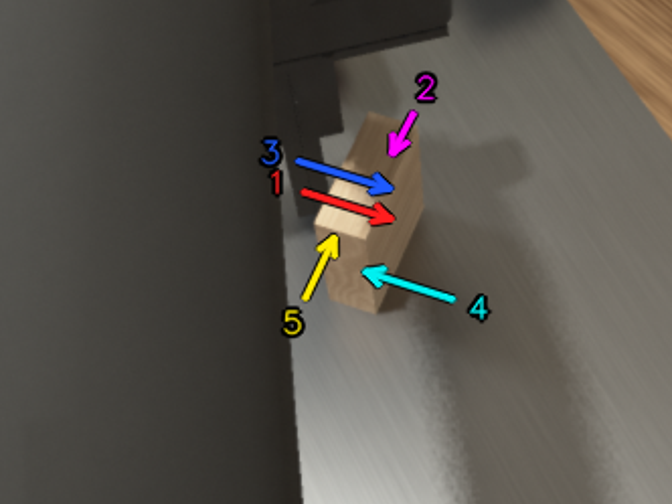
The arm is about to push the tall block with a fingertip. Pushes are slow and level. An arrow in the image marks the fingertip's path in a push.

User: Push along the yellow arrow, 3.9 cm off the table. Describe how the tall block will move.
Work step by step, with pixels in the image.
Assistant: The push goes from (305, 298) to (334, 237).
In the image, it goes mostly up.
The center of mass is at (372, 215). Projected to the push's height, it's at (371, 209).
The push's line passes left of the center of mass.
Pushing up, left of the center of mass, turns it clockwise.
Answer: It slides, and turns clockwise by about 5° (seen from above).
